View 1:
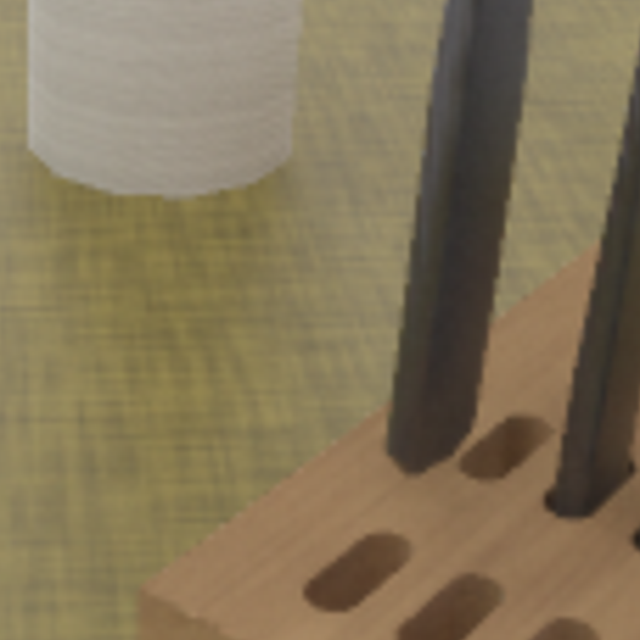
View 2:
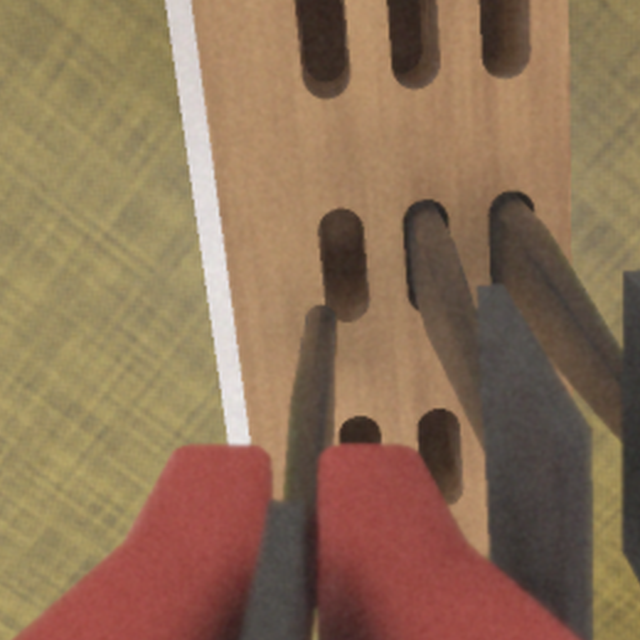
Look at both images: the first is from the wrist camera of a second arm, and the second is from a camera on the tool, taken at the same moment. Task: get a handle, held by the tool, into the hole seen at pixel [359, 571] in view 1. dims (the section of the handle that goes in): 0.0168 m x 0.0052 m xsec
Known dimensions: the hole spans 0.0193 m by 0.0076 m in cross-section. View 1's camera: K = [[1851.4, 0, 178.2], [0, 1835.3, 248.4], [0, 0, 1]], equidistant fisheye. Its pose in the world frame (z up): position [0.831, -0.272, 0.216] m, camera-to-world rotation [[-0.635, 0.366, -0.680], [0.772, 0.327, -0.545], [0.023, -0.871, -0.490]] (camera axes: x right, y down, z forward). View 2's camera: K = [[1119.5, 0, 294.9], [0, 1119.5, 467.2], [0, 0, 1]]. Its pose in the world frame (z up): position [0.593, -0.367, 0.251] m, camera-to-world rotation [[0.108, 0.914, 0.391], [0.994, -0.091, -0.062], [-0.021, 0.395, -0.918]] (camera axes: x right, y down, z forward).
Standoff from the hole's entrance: 2.3 mm
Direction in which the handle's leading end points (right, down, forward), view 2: [0.05, -0.32, 0.95]
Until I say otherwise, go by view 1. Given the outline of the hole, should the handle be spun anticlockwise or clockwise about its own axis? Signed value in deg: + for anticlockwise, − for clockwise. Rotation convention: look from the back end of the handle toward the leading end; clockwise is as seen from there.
6
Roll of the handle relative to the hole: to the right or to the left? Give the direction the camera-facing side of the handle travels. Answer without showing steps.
Left
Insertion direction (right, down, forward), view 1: [-0.02, 0.87, 0.49]
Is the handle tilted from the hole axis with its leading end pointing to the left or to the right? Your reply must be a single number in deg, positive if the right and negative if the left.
-1
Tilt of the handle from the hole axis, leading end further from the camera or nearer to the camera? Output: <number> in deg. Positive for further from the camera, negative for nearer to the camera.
-4
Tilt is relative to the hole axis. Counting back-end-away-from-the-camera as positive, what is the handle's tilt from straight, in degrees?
4 degrees
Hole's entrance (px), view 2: (362, 466)
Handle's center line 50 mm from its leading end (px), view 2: (312, 437)
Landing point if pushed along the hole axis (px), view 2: (321, 345)
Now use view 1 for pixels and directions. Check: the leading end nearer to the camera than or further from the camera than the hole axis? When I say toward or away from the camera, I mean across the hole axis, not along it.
Further
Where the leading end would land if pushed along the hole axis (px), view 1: (425, 475)
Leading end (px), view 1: (426, 461)
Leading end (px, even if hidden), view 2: (321, 349)
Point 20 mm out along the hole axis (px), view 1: (372, 445)
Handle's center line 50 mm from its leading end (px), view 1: (474, 123)
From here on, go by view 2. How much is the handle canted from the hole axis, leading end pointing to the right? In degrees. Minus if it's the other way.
1
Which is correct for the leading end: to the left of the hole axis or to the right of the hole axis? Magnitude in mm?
Left, 6.1 mm
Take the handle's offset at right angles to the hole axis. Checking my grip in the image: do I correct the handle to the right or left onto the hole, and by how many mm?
Right, 6.1 mm
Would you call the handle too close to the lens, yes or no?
Yes
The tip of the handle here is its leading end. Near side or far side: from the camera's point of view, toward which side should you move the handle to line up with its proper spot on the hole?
Far side
